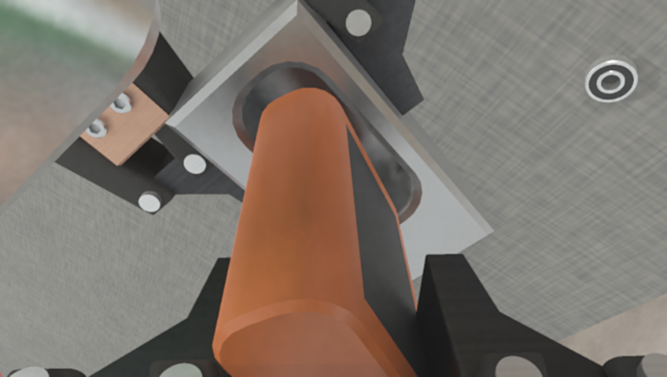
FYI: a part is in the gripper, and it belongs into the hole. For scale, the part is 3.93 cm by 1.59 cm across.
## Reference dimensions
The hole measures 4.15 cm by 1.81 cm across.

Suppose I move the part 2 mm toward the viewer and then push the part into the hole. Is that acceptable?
Not yet. Turn the part 14° anticlockwise, as seen from its back end. Then make that move, and push it straight in.
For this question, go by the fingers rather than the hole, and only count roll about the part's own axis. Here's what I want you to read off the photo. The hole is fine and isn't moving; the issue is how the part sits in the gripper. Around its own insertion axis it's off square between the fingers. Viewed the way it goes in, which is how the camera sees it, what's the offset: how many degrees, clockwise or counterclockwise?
26 degrees counterclockwise
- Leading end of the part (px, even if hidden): (333, 174)
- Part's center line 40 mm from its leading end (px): (342, 345)
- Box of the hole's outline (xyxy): [241, 72, 414, 230]
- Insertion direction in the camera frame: [-0.05, -0.55, 0.83]
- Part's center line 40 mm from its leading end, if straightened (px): (349, 338)
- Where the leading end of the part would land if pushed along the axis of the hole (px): (333, 170)
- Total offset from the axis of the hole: 2 mm
